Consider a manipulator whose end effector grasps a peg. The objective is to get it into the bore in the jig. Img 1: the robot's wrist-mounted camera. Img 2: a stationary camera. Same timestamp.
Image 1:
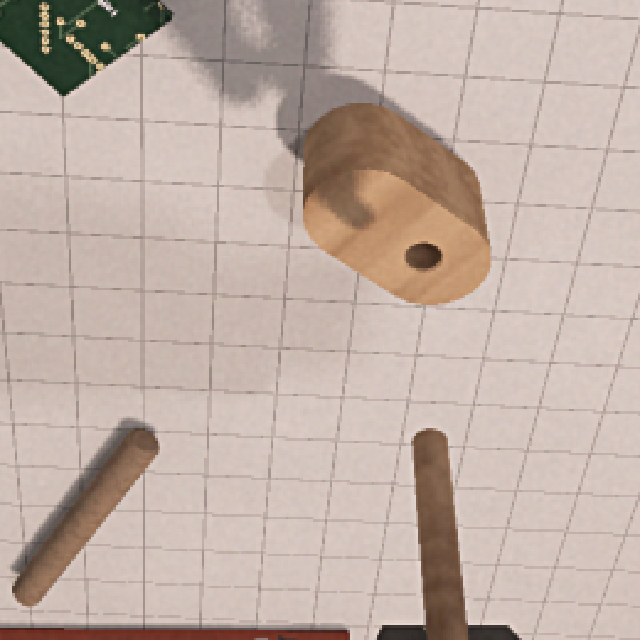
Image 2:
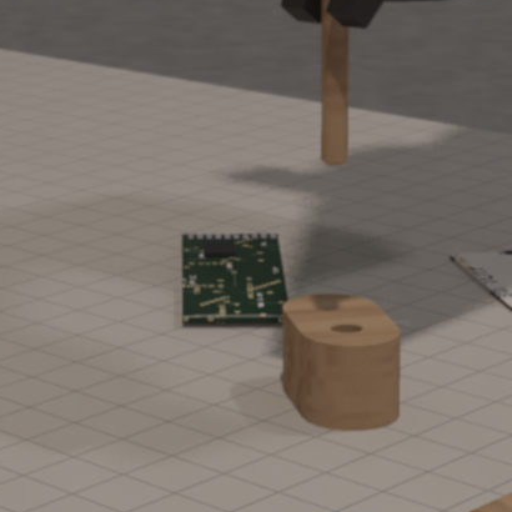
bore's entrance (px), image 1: (423, 257)
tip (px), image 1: (429, 436)
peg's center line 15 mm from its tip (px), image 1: (439, 545)
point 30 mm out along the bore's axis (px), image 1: (439, 428)
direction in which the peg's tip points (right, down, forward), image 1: [0.00, -0.55, 0.83]
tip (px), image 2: (334, 163)
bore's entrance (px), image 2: (346, 327)
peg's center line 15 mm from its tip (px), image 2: (335, 76)
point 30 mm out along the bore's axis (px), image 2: (347, 159)
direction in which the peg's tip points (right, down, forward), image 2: [0.04, 0.97, 0.25]
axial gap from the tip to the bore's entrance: 30 mm
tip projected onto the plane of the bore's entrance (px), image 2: (333, 329)
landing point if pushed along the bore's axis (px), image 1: (414, 268)

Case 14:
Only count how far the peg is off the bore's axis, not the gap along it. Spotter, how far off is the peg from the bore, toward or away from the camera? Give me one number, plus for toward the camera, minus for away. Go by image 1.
-2 mm

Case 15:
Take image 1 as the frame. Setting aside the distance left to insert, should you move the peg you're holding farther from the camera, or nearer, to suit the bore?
Nearer

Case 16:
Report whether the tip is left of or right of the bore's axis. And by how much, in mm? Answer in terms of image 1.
1 mm left
